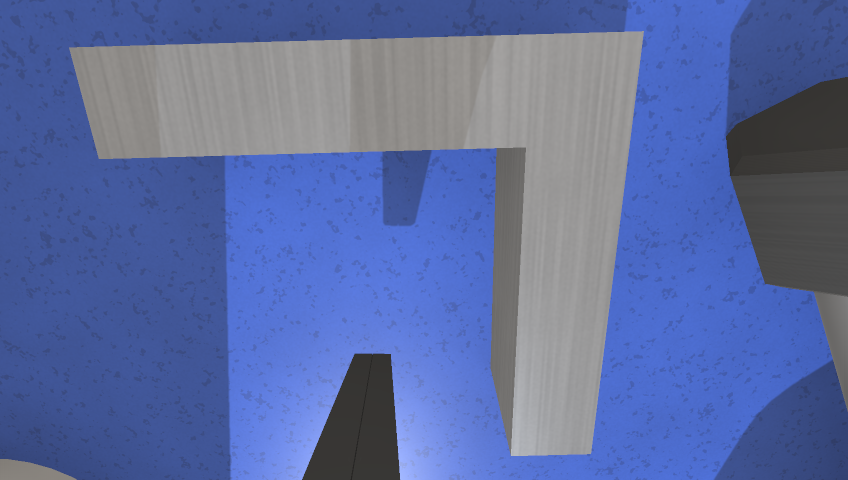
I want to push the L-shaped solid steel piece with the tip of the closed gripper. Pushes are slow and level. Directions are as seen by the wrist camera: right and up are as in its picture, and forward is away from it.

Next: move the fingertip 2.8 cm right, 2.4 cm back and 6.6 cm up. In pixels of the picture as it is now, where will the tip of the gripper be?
(513, 61)

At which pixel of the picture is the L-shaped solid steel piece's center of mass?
(450, 181)

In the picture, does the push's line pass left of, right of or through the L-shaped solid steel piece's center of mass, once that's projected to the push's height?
Through it

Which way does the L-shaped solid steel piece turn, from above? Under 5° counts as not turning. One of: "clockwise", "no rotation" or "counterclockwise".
no rotation

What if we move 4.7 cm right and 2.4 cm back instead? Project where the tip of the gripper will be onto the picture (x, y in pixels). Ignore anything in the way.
(610, 415)

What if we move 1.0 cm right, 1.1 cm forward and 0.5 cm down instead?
(415, 384)

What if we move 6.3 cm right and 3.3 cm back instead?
(732, 436)

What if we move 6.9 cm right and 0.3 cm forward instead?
(660, 374)
